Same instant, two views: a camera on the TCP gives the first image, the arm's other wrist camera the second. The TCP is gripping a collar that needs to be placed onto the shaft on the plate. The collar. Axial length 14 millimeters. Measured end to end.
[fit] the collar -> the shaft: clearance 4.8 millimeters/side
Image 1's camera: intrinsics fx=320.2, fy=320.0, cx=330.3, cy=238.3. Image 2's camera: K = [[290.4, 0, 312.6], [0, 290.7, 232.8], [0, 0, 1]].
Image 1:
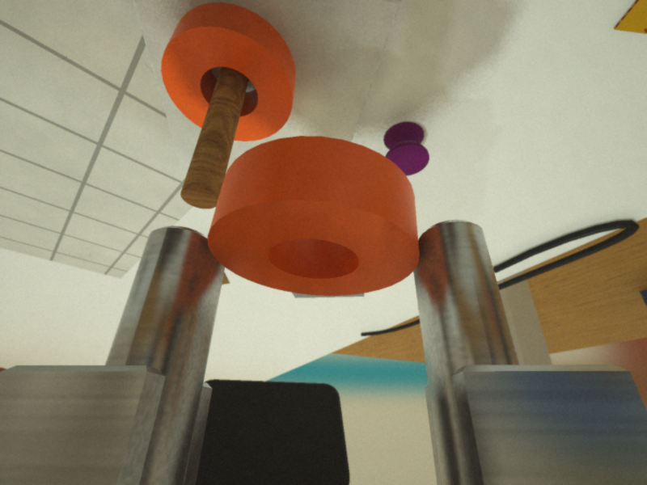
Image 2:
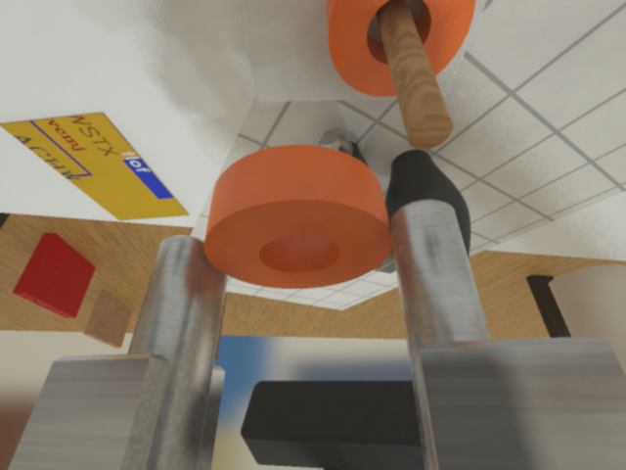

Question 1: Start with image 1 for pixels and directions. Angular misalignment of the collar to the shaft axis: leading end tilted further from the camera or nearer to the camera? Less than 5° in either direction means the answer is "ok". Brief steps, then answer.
If it were straight, the collar would be seen about 55° from end-on
It's seen about 55° from end-on
Its rear end leans 55 - 55 = 0°
Answer: ok
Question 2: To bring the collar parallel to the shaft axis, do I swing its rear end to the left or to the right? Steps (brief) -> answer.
Leading end at (319,206)
10 mm back along its center line: (315,243)
If it were straight, that would be at (317,242)
The difference has a component of 1.4 px to the left
At about 4.38 px/mm, that's 1.4 / 4.38 = 0.3 mm
Its rear end leans asin(0.3 / 10) = 2° that way, so its leading end points to the right
Answer: right
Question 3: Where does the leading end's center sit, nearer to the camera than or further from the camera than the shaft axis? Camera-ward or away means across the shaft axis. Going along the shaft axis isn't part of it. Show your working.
Image 1: leading end at (319,206), shaft at (199,198)
Image 2: leading end at (298,208), shaft at (429,133)
Let g be the gap along the axis, d the offset away from image 1's camera, and s the offset to the right in image 1
s ≈ 29.8 mm
In image 1 it looks -6.1 mm out along the axis: 0.84 g + 0.54 d - 0.1 s = -6.1
In image 2 it looks 5.3 mm out along the axis: 0.71 g - 0.57 d - 0.42 s = 5.3
Solving: g = 9.1 mm, d = -19.9 mm
Answer: nearer
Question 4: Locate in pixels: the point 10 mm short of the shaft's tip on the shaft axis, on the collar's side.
(191,228)
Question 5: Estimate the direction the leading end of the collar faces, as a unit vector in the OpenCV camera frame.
[0.06, -0.87, 0.49]
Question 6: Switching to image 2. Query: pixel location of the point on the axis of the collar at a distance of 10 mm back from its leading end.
(299,240)
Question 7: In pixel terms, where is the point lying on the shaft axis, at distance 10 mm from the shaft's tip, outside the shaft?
(439,164)
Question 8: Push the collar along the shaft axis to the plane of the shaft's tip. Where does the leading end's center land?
(299,182)
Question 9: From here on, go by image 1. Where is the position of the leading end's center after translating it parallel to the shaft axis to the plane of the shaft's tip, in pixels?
(320,177)
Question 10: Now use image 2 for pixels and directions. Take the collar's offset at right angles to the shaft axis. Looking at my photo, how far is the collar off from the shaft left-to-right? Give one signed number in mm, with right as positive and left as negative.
-34.4 mm
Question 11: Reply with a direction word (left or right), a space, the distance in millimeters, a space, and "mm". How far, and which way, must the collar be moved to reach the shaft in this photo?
right 34.4 mm
